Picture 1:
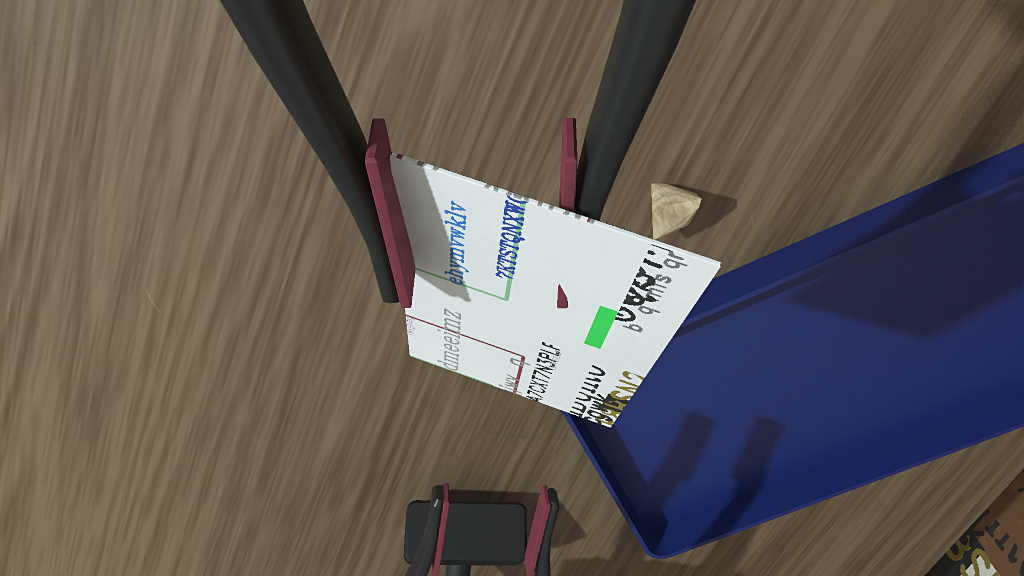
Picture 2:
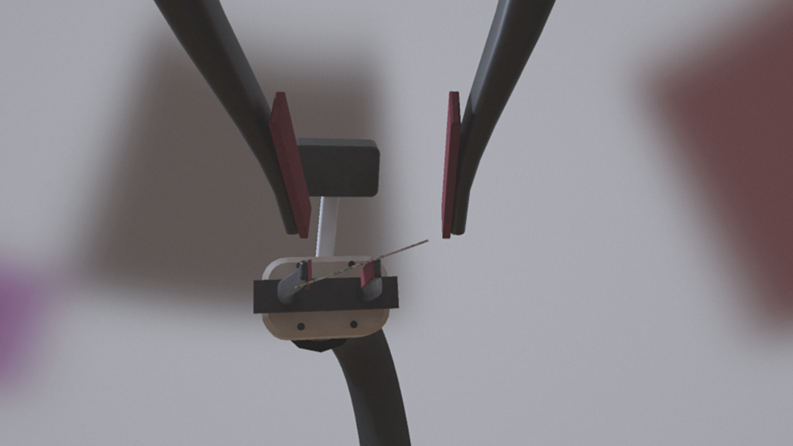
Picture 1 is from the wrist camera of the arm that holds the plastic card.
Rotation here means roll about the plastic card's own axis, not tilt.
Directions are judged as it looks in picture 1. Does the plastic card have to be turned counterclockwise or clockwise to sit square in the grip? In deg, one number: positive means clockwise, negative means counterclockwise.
-18
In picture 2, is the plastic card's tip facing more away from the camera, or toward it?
toward
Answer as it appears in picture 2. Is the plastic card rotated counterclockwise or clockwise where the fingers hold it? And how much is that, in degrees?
18 degrees counterclockwise
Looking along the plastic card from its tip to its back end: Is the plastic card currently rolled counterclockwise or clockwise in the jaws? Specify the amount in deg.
18 degrees counterclockwise
